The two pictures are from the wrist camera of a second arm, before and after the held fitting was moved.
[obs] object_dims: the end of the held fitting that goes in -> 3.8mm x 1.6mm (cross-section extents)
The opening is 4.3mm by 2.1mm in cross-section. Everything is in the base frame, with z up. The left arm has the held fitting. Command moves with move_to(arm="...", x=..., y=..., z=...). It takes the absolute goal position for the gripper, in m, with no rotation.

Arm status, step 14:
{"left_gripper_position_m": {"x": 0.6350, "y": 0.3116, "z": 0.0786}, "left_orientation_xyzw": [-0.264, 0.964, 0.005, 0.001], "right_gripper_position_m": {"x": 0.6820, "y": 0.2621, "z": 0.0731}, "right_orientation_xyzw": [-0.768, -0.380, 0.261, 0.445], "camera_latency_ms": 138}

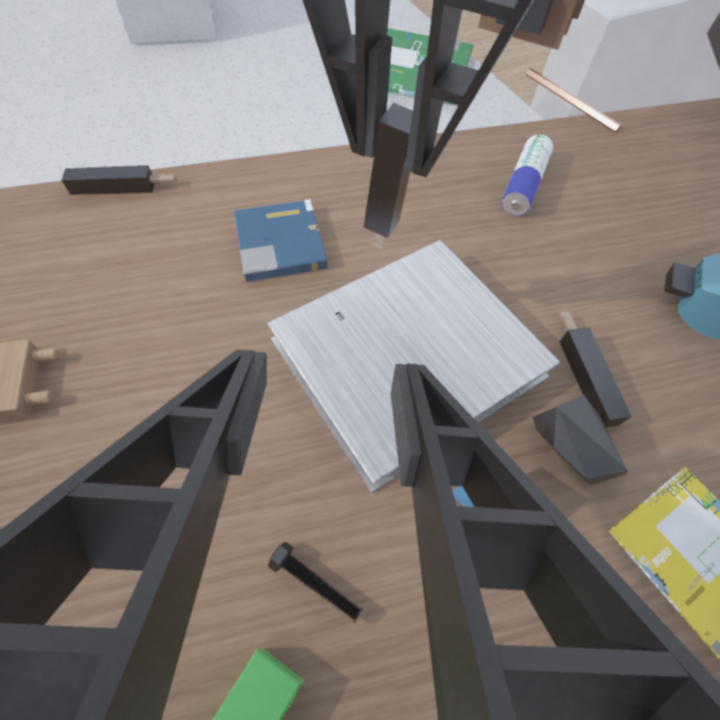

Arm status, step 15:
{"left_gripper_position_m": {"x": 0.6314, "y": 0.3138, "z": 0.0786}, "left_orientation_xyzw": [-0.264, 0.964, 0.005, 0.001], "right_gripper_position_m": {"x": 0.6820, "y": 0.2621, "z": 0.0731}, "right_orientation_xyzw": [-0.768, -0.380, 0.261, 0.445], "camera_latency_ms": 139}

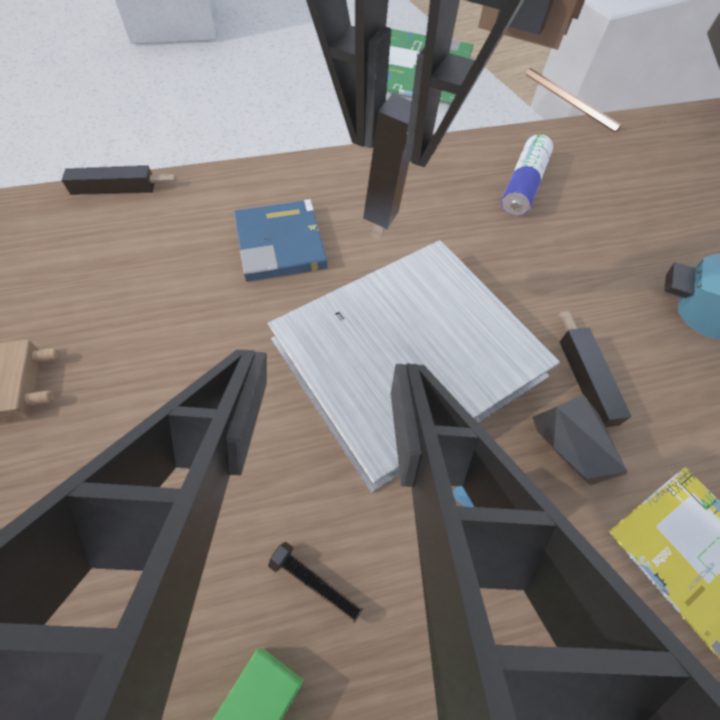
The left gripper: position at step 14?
{"x": 0.6350, "y": 0.3116, "z": 0.0786}
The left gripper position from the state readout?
{"x": 0.6314, "y": 0.3138, "z": 0.0786}
